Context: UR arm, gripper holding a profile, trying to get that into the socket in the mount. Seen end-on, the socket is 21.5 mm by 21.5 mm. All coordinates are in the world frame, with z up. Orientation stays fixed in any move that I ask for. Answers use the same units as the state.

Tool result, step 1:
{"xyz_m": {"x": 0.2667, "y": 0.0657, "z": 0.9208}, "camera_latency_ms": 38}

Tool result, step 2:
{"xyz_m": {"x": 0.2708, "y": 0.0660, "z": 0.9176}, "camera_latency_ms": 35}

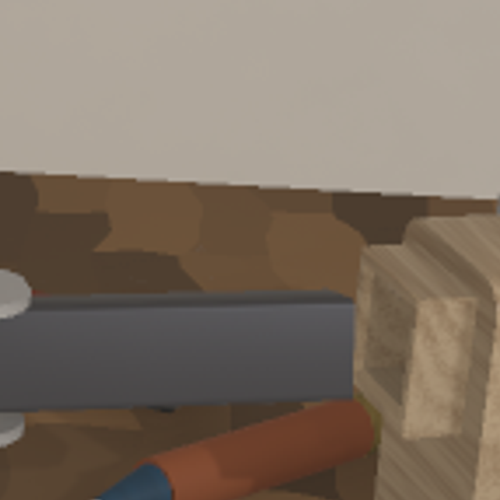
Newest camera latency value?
35 ms

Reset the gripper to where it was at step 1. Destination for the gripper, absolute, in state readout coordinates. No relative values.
{"x": 0.2667, "y": 0.0657, "z": 0.9208}
